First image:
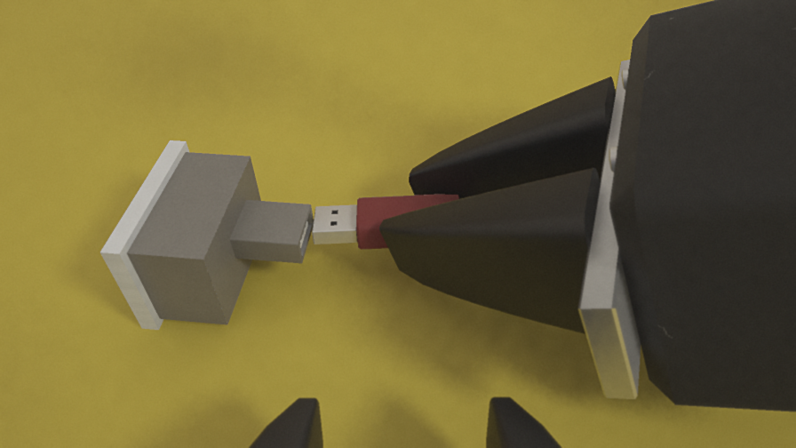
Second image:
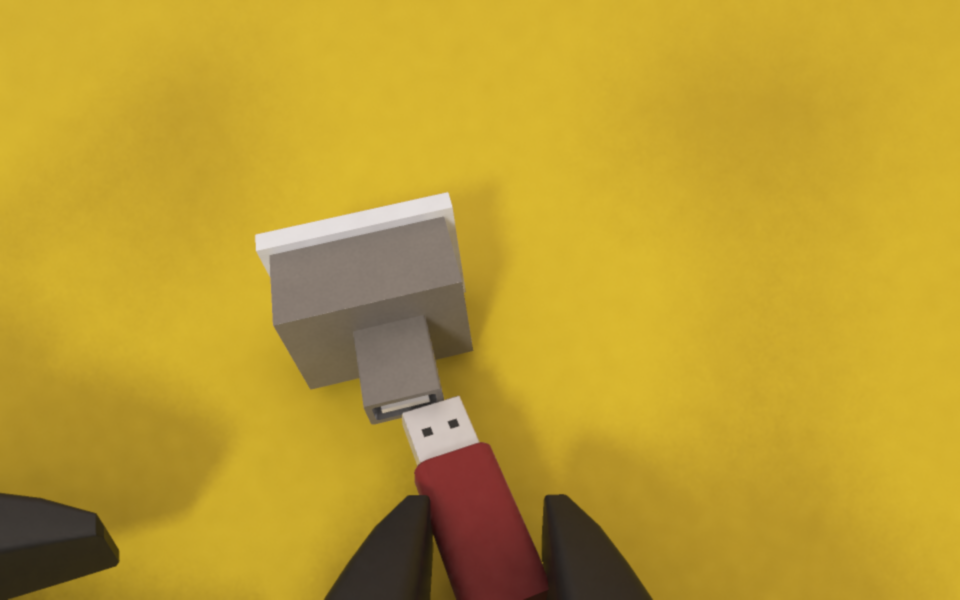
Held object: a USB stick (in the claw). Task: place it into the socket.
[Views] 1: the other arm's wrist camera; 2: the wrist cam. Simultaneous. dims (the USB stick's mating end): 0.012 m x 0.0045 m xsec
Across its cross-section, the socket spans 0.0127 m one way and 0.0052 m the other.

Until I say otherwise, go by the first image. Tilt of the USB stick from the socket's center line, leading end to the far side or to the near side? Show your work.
If it were straight, the USB stick would be seen about 77° from end-on
It's seen about 83° from end-on
Its tail end leans 83 - 77 = 6° to the far side, so its leading end points to the near side
So: near side
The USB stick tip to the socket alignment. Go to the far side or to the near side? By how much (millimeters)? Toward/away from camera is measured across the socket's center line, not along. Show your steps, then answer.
The first image: leading end at [314, 225], socket at [306, 233]
The second image: leading end at [430, 409], socket at [405, 407]
Let g be the gap along the axis, d the offset away from the first image's camera, and s the offset downward in the first image
s ≈ -2.4 mm
In the first image it looks 2.0 mm out along the axis: 0.97 g + 0.24 d = 2.0
In the second image it looks 4.8 mm across the axis (right is positive): 0.74 d - 0.67 s = 4.8
Solving: g = 1.0 mm, d = 4.3 mm
So: near side, 4.3 mm
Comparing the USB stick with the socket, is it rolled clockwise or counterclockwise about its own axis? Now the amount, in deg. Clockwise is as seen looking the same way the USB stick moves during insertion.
clockwise, 9°
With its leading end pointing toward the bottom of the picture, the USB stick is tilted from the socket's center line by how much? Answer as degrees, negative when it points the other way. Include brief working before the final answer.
Leading end at [314, 225]
10 mm back along its center line: [350, 223]
If it were straight, that would be at [350, 227]
The difference has a component of 4.3 px toward the top of the picture
At about 3.62 px/mm, that's 4.3 / 3.62 = 1.2 mm
Its tail end leans asin(1.2 / 10) = 7° that way, so its leading end points toward the bottom of the picture
So: 7
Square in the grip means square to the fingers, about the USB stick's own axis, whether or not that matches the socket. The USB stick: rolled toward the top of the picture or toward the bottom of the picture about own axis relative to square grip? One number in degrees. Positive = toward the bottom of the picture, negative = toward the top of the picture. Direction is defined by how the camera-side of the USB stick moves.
-4
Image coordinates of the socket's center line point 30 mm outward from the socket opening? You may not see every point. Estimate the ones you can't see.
[417, 241]
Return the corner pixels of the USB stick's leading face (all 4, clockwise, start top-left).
[315, 206], [317, 218], [313, 245], [311, 231]
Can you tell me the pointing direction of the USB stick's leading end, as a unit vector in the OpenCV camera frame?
[-1.00, 0.04, -0.01]
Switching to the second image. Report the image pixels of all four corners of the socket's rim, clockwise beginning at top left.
[371, 408], [435, 393], [438, 405], [376, 420]
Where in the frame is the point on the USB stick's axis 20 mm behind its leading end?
[466, 499]
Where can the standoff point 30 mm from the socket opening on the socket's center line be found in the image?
[433, 559]
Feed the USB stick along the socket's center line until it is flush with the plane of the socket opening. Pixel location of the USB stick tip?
[429, 404]
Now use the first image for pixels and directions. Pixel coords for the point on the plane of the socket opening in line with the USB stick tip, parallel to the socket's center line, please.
[310, 224]
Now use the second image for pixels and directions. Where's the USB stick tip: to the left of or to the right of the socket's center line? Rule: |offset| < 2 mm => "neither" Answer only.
right
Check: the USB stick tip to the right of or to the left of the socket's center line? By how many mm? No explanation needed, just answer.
right, 4.7 mm
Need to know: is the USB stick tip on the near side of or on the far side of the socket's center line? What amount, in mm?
far side, 1.1 mm
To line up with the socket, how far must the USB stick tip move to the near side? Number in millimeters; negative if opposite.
1.1
